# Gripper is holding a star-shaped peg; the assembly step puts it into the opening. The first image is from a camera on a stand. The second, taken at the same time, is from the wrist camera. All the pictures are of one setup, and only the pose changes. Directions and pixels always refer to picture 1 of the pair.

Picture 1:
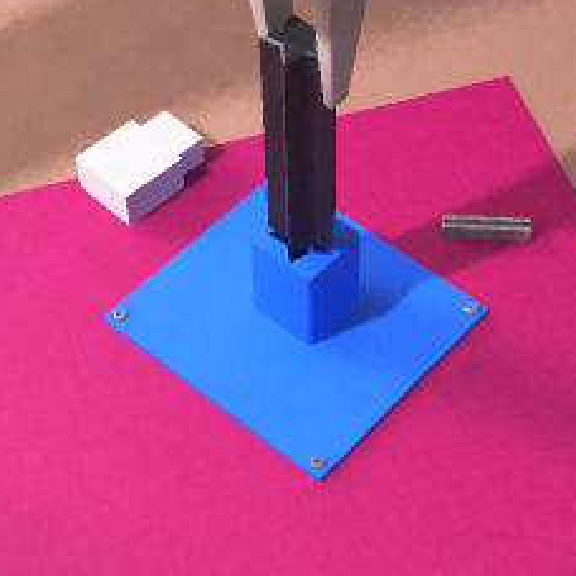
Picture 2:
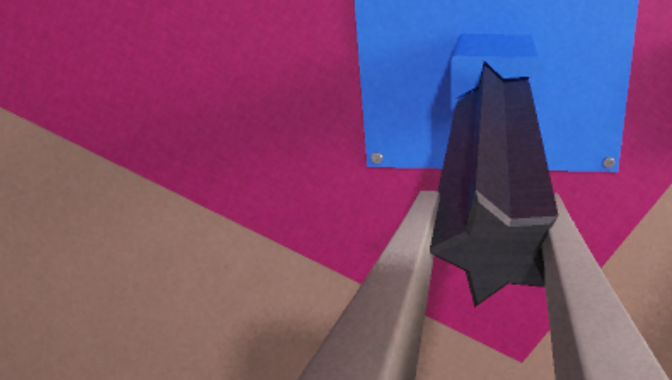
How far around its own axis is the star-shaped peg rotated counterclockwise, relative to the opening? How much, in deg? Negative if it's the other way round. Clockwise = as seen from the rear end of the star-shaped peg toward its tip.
0
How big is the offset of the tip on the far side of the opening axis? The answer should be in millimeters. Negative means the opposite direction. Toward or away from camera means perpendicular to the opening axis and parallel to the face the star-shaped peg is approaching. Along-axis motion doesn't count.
0.0

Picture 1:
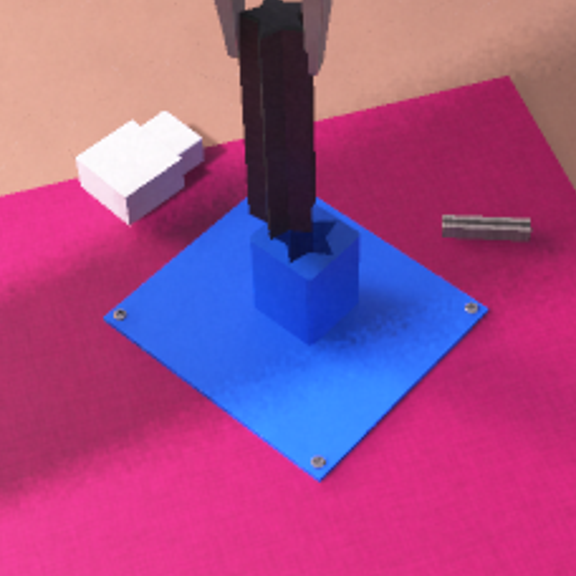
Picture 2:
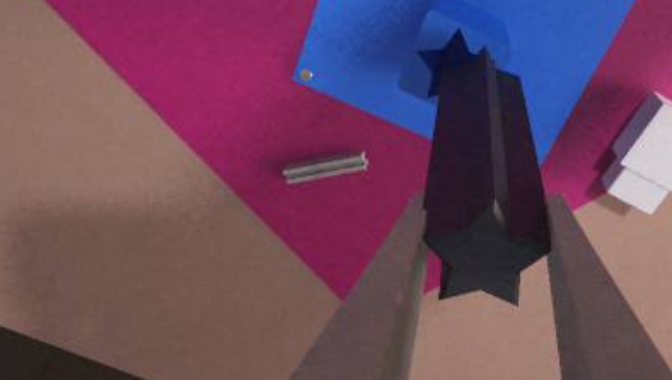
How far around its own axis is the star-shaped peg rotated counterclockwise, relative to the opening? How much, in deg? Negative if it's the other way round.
0
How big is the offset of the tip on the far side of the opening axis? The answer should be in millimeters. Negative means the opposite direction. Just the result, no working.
7.0

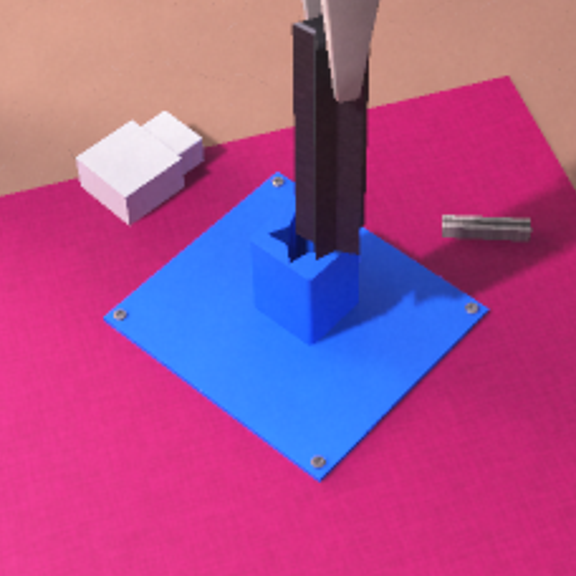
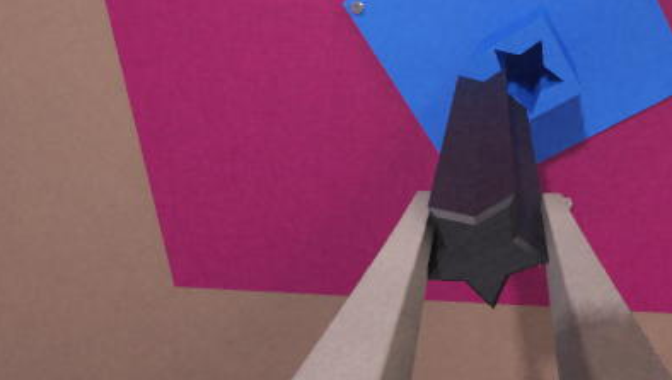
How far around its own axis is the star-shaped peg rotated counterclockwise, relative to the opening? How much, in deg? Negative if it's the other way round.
-3
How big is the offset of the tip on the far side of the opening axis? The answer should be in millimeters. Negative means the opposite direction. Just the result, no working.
-11.0
